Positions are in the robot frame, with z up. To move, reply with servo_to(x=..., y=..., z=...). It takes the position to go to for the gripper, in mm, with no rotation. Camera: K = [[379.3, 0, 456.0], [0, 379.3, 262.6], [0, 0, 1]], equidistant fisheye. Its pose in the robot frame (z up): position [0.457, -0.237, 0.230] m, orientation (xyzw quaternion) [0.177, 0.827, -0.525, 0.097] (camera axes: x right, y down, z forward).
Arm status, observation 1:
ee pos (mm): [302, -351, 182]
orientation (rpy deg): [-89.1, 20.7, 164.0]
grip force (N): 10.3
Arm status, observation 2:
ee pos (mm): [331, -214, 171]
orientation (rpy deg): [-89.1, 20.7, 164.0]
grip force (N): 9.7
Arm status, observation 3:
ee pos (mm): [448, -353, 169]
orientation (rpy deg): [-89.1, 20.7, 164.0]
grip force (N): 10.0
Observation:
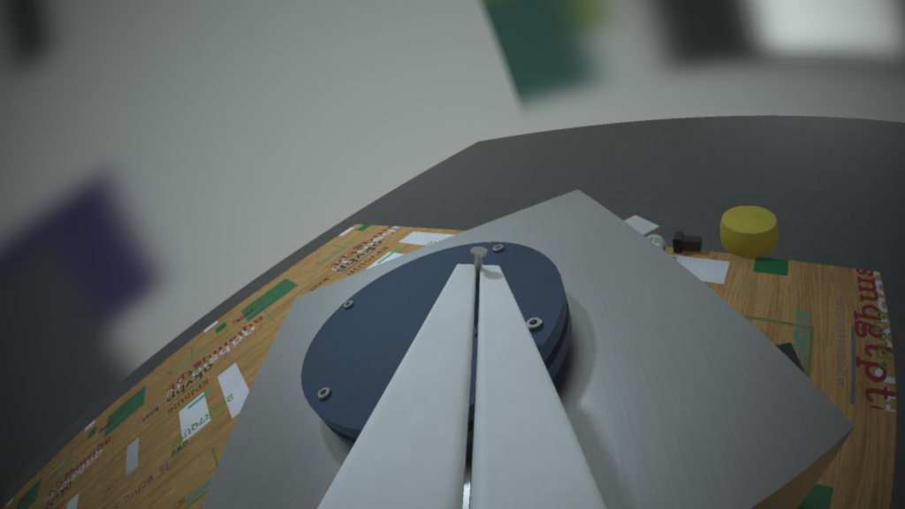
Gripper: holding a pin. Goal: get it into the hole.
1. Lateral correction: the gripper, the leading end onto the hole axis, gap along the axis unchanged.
servo_to(x=448, y=-353, z=169)
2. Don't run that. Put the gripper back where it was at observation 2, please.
servo_to(x=331, y=-214, z=171)
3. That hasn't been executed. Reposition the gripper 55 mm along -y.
servo_to(x=448, y=-408, z=169)
